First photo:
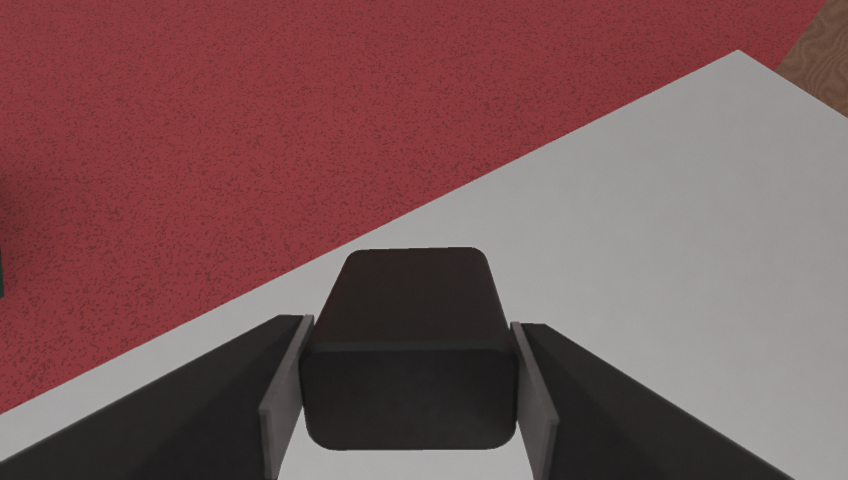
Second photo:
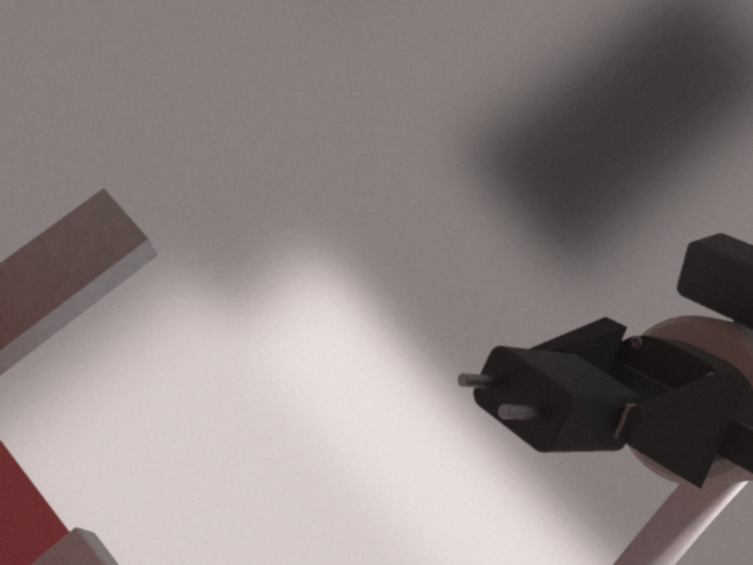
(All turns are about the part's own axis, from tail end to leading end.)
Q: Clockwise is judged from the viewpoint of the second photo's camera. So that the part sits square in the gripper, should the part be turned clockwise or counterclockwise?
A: Counterclockwise
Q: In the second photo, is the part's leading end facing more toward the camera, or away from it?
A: Toward
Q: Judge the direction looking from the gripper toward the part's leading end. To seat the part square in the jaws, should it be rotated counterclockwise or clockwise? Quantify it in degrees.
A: Clockwise, 4.2°
